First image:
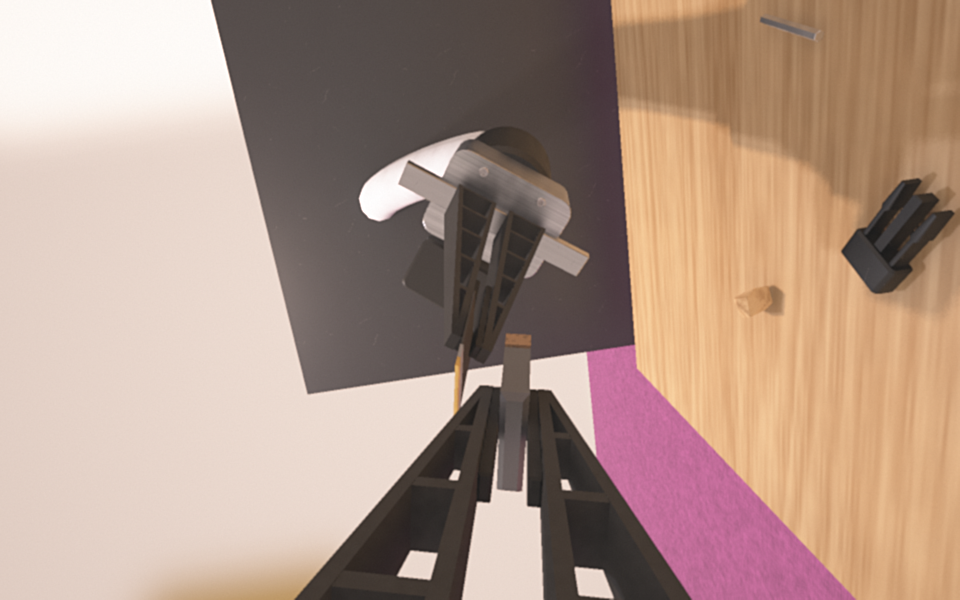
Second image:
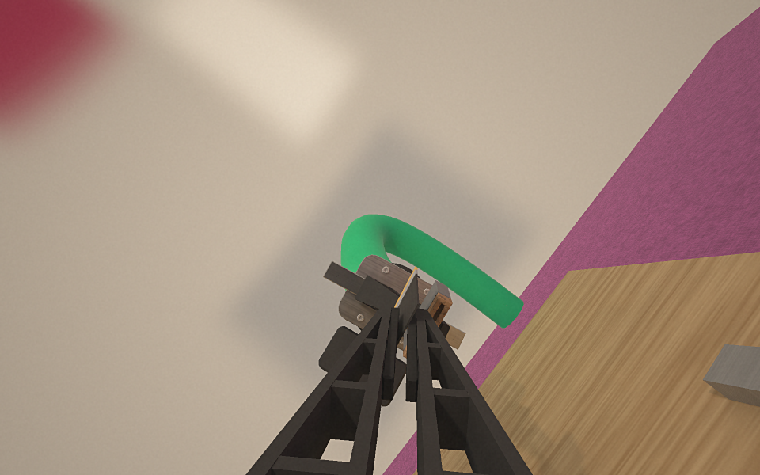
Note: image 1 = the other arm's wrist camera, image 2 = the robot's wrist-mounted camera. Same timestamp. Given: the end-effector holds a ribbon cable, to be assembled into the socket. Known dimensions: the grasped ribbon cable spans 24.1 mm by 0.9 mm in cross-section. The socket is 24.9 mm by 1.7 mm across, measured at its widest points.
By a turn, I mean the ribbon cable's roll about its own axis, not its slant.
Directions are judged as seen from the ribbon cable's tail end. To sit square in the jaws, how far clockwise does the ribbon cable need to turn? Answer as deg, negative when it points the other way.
-24

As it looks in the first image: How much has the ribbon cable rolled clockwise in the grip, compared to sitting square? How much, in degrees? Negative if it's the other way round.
-24

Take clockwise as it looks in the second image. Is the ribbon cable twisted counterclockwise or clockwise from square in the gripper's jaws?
clockwise

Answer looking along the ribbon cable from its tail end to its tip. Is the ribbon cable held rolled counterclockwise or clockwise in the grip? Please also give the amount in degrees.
24° clockwise
